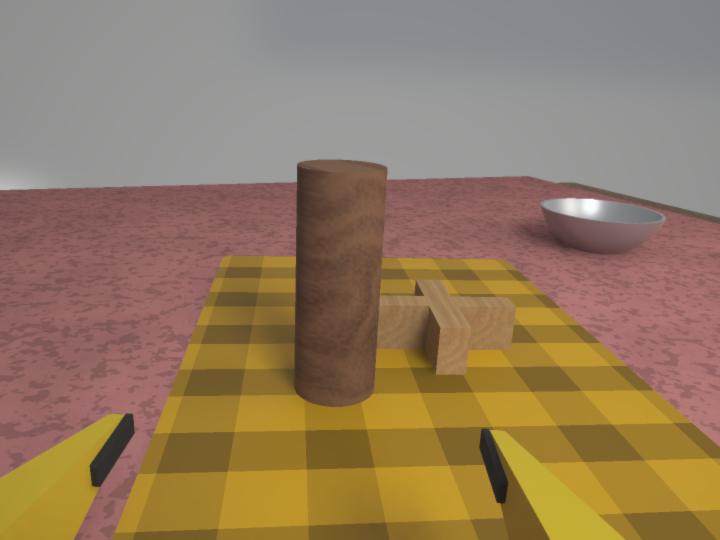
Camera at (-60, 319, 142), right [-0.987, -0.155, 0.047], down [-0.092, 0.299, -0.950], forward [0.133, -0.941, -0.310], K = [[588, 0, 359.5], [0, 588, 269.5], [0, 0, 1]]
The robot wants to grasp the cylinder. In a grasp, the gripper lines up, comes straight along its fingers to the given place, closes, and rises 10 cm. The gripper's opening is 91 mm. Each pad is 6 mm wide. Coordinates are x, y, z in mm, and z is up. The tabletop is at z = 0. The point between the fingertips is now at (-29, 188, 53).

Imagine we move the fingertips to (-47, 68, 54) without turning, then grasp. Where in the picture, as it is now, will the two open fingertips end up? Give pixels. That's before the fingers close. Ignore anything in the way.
(308, 280) and (509, 289)

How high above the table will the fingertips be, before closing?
54 mm

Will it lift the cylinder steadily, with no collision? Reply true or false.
false

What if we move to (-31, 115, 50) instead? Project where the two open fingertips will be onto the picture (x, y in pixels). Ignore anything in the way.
(238, 325) and (477, 335)
